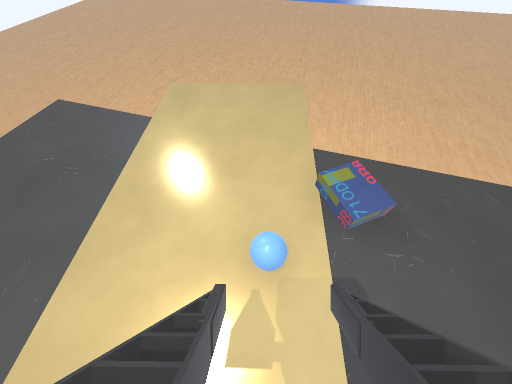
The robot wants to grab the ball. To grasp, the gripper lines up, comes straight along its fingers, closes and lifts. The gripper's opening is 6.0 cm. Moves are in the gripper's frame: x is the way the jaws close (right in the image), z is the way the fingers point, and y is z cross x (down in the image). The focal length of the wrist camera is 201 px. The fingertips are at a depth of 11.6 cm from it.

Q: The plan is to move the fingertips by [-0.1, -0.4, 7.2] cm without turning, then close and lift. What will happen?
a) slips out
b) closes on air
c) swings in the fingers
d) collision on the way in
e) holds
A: e

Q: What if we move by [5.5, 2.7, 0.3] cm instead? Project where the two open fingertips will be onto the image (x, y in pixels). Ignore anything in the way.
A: [319, 339] and [422, 340]

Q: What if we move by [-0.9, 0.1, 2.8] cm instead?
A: [220, 277] and [304, 278]

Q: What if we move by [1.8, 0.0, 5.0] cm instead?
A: [258, 264] and [331, 264]

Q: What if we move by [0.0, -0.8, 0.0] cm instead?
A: [225, 282] and [329, 282]

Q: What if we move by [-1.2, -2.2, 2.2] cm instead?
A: [213, 247] and [301, 247]

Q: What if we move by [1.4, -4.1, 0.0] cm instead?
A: [250, 226] and [355, 225]

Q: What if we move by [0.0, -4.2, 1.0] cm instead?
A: [228, 221] and [324, 221]
